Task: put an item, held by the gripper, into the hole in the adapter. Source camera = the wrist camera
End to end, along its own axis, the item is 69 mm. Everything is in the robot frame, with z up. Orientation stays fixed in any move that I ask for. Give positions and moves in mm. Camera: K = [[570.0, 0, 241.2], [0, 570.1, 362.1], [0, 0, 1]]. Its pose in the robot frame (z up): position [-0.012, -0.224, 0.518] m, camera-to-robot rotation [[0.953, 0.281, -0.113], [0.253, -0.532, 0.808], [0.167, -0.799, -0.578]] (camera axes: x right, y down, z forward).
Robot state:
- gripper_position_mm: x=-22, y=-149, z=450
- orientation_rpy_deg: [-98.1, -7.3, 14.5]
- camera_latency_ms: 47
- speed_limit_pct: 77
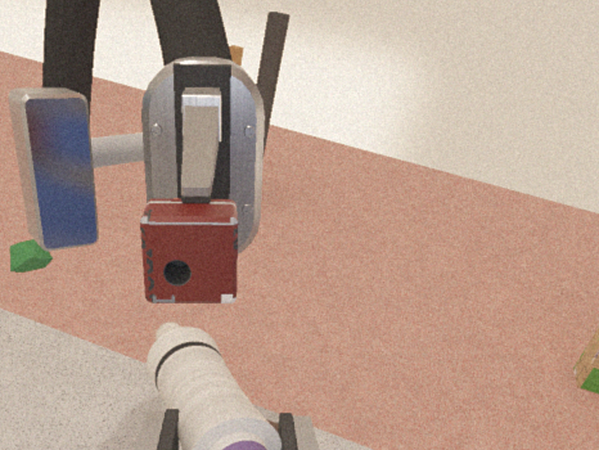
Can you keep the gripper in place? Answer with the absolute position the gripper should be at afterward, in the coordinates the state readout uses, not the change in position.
x=-22, y=-149, z=450
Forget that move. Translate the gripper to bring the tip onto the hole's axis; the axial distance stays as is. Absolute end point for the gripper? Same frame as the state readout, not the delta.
x=-22, y=-149, z=452
